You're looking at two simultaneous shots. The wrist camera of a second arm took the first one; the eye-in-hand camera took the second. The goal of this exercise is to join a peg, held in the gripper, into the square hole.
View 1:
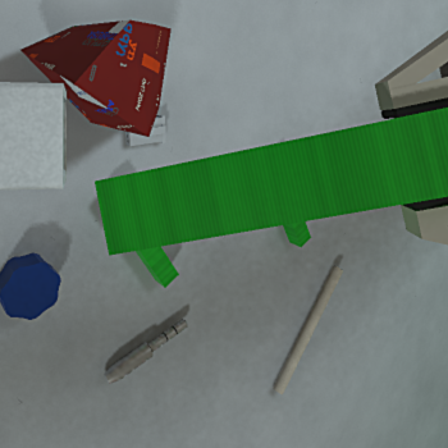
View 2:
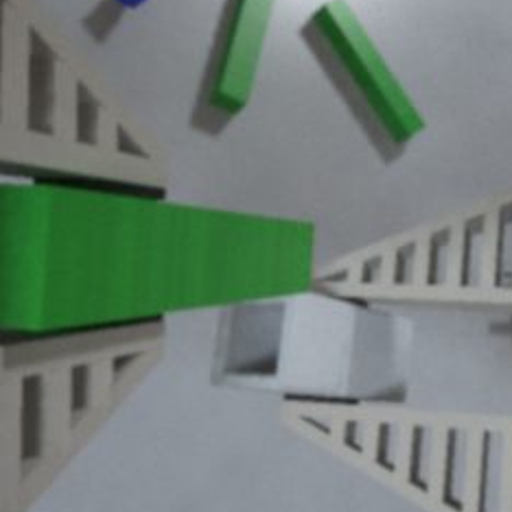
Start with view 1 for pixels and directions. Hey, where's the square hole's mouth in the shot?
[64, 136]

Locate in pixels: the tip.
[115, 212]

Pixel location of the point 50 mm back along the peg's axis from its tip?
[416, 154]

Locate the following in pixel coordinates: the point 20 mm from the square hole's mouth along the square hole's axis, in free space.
[165, 136]

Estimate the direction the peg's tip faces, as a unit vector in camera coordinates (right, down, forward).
[-0.96, 0.21, 0.19]

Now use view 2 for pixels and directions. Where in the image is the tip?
[278, 255]

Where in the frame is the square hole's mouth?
[251, 337]

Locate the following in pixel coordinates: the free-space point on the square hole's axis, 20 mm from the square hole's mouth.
[166, 321]

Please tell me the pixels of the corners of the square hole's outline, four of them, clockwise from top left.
[230, 302], [283, 301], [274, 374], [220, 372]

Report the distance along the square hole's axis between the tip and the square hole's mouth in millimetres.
9 mm

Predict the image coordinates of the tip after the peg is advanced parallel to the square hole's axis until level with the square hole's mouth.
[312, 266]

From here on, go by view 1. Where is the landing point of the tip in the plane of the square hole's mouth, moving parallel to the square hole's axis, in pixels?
[61, 214]

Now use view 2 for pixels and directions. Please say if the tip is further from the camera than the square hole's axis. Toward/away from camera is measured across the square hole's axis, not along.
No

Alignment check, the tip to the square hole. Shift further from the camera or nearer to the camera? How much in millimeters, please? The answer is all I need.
Further, 10 mm

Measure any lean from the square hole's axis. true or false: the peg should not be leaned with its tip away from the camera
true

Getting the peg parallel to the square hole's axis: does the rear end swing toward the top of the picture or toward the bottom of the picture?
Up

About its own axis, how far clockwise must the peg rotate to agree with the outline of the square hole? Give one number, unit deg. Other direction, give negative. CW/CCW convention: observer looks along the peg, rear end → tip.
-3

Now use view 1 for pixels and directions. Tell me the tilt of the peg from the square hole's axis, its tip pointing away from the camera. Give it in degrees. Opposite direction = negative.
25

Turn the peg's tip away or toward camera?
toward

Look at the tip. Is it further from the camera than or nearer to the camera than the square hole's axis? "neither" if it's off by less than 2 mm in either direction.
Nearer

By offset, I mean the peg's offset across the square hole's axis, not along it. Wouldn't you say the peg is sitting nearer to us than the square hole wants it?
Yes
